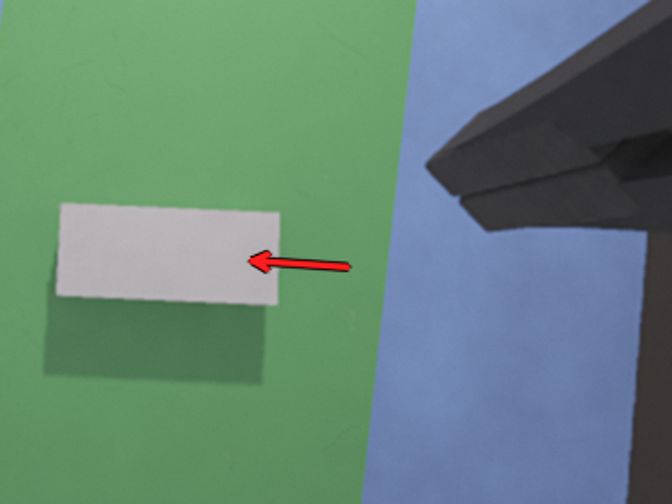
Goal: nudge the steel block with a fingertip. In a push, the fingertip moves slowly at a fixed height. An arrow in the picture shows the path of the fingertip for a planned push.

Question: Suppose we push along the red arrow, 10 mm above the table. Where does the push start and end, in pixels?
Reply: From [347, 267] to [252, 260]

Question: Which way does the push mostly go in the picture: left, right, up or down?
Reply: left

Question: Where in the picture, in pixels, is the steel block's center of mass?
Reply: [166, 254]

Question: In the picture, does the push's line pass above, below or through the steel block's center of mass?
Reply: Through it

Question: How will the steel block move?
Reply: It slides along with almost no turn.
